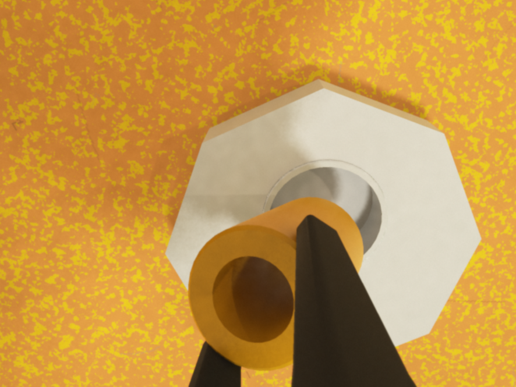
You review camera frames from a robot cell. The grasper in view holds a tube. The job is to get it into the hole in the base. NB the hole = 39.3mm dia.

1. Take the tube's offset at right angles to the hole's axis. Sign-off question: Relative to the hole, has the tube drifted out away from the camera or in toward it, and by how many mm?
Out away from the camera, 4 mm
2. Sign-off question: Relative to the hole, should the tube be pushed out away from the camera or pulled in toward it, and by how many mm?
In toward the camera, 4 mm
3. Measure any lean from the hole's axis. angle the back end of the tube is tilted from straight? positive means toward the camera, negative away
+19°
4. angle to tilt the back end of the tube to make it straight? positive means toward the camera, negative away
-19°
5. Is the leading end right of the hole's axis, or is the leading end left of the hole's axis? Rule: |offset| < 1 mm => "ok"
Left
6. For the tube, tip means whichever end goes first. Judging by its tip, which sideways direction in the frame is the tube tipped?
Right
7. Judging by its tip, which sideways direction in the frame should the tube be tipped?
Left
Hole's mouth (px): [325, 220]
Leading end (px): [312, 248]
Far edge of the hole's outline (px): [334, 268]
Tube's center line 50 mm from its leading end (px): [254, 297]
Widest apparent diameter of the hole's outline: 113 px
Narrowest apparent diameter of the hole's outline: 102 px
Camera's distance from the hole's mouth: 16.6 cm
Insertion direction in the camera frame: [-0.05, -0.32, 0.95]
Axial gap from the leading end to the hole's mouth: 11 mm
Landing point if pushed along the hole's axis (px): [310, 233]
